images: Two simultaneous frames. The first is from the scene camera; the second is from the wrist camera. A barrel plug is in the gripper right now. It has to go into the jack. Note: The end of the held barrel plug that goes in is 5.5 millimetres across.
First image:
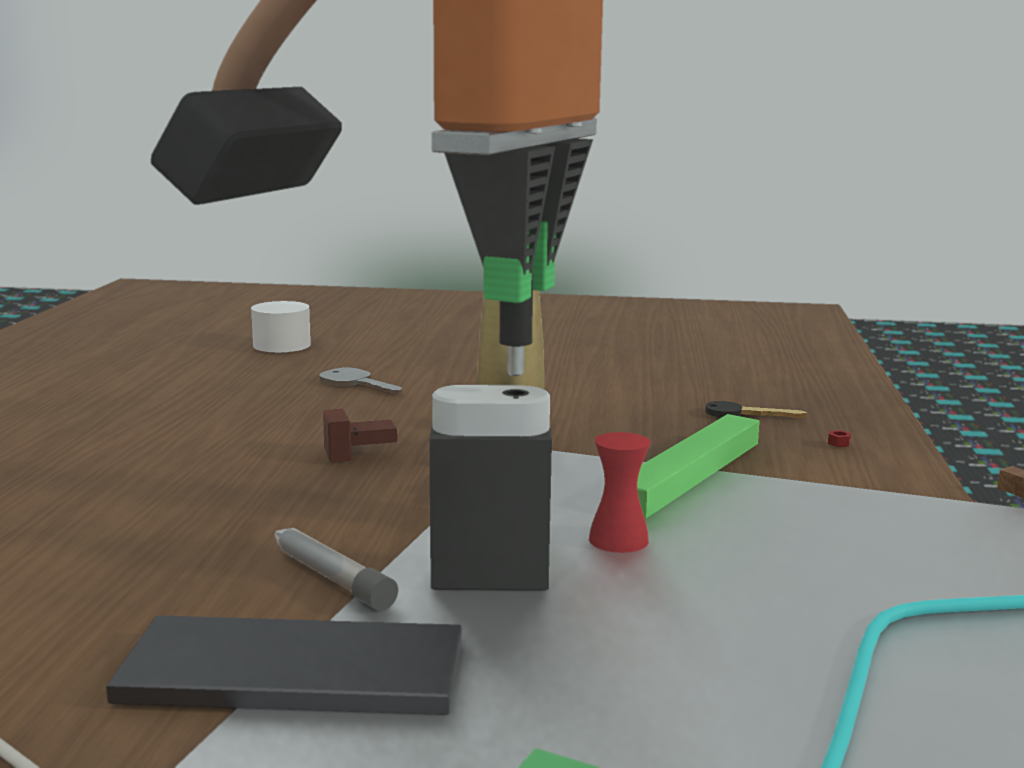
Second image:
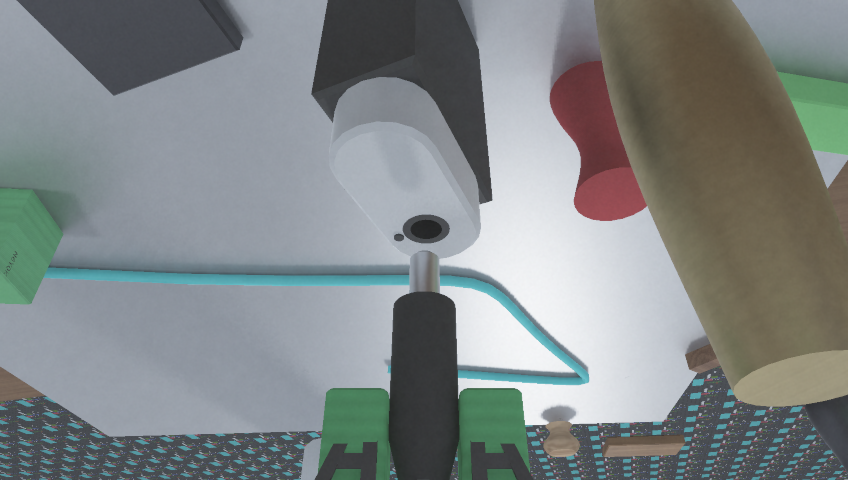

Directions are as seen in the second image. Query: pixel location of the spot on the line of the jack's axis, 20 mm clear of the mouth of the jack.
(426, 320)
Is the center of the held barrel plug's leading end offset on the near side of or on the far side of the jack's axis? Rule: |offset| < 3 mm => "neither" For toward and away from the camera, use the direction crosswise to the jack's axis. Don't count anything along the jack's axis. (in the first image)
neither
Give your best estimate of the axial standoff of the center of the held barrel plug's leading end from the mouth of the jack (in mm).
6.4
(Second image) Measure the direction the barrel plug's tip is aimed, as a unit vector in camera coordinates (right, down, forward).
[0.00, -0.80, 0.60]
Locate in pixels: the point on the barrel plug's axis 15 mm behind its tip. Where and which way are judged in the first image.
(515, 330)
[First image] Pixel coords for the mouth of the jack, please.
(515, 392)
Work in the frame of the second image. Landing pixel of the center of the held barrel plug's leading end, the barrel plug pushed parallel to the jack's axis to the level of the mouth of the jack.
(424, 229)
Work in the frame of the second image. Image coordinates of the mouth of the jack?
(426, 229)
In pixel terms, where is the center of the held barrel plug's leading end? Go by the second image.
(424, 256)
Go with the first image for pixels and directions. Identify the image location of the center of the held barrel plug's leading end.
(515, 374)
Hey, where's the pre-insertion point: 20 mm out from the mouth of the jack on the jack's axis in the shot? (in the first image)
(516, 334)
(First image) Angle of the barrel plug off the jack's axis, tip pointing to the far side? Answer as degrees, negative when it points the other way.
0
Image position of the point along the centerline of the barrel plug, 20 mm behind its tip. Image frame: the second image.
(424, 354)
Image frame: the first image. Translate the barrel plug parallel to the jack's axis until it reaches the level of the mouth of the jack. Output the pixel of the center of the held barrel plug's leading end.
(515, 393)
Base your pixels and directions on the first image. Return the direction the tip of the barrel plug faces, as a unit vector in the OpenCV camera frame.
[-0.01, 0.96, 0.28]
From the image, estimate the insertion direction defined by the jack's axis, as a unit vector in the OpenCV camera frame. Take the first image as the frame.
[-0.01, 0.96, 0.28]
